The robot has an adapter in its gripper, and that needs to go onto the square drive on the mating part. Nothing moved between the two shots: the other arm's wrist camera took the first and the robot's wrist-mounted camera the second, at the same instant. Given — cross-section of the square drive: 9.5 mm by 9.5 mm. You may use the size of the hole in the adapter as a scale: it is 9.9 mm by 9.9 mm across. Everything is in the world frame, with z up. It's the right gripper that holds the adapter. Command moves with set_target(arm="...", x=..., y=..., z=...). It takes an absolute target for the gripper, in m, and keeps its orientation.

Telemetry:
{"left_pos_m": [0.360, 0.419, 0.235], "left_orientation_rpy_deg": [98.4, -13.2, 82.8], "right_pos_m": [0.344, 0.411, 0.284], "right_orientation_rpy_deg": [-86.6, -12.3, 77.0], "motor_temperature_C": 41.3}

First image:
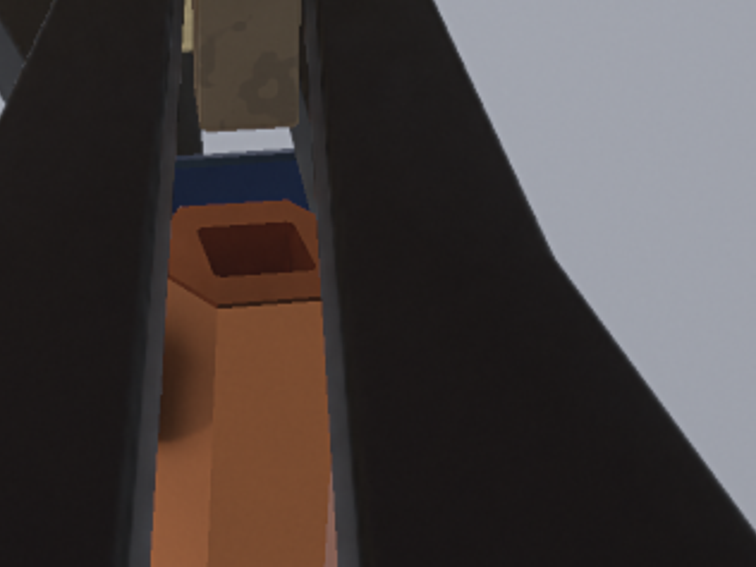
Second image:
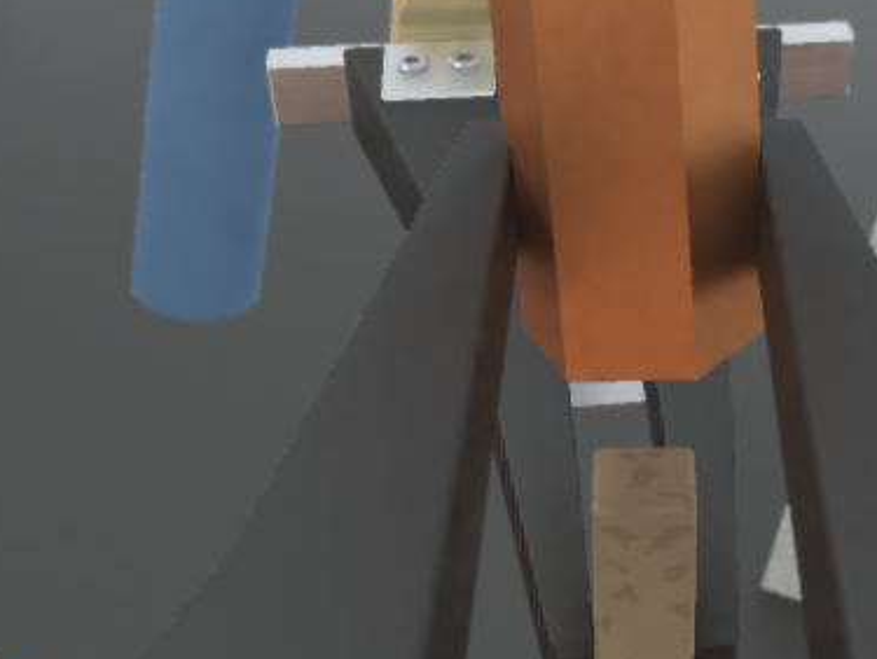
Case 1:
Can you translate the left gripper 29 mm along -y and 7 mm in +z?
set_target(arm="left", x=0.360, y=0.390, z=0.242)

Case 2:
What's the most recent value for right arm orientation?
[-86.6, -12.3, 77.0]
